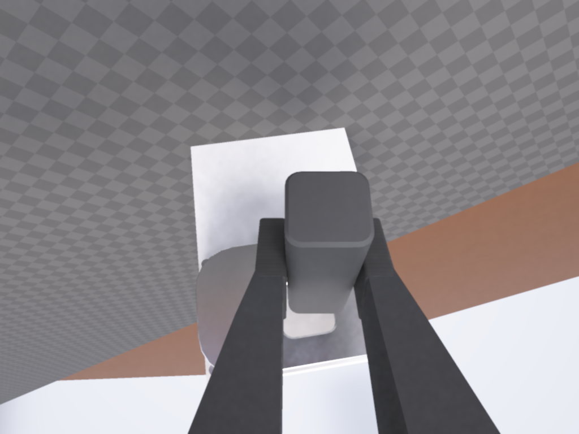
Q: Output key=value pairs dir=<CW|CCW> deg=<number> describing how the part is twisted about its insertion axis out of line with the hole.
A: dir=CW deg=9

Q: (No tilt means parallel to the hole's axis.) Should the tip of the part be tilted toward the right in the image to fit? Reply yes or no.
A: no

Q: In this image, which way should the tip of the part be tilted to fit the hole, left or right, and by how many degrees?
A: Left, 2 degrees

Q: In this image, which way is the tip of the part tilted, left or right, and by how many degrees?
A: Right, 2 degrees

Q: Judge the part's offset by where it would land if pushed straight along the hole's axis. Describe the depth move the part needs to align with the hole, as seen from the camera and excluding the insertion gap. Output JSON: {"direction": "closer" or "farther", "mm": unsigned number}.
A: {"direction": "closer", "mm": 4}

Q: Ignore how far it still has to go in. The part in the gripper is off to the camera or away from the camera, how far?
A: Away from the camera, 4 mm.

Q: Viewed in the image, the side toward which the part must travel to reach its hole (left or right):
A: Left
